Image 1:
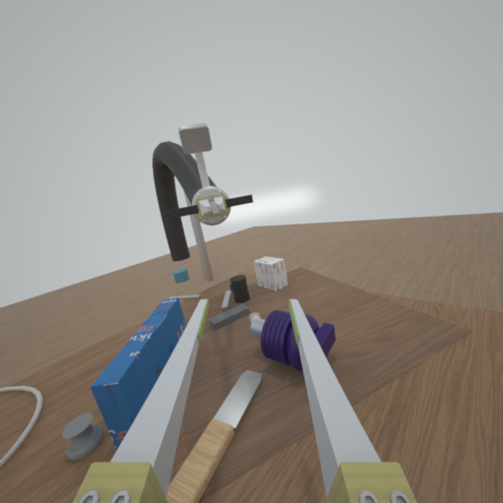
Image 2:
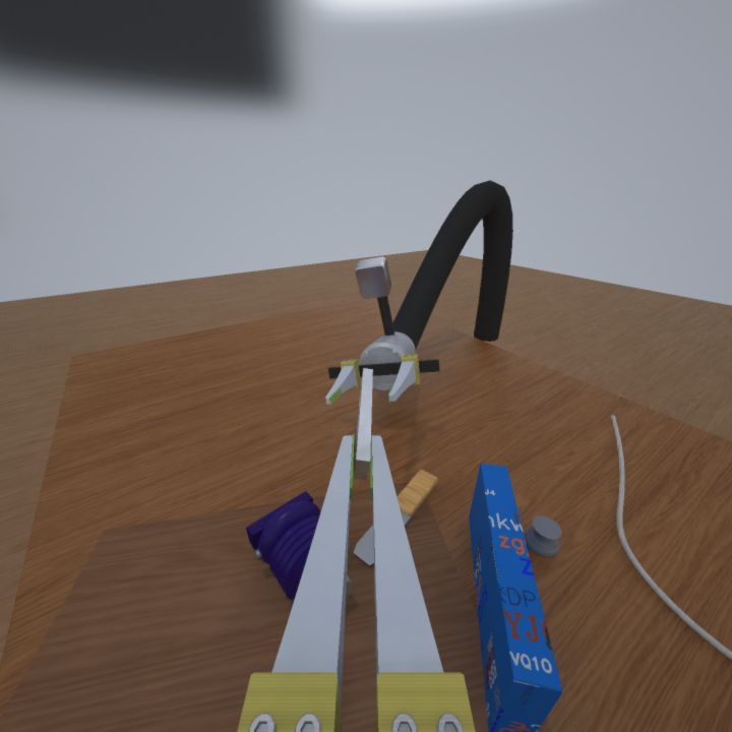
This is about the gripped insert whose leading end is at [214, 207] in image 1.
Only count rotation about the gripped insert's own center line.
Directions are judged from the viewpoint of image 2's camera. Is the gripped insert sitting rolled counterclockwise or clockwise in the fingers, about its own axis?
Clockwise
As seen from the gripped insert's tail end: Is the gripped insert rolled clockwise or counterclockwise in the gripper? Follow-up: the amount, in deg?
9° clockwise
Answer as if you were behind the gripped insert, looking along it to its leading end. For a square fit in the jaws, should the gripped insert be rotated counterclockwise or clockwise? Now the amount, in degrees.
9° counterclockwise
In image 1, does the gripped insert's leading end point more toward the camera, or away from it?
Toward
